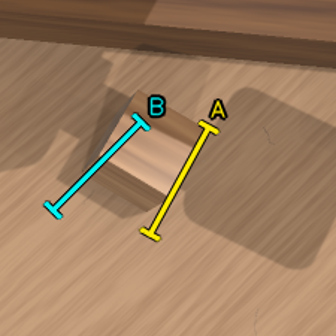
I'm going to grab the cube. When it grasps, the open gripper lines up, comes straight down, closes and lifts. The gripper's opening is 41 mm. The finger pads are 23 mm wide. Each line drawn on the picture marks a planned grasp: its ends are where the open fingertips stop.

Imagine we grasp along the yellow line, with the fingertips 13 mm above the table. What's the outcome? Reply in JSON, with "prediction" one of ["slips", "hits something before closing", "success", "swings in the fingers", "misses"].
{"prediction": "success"}
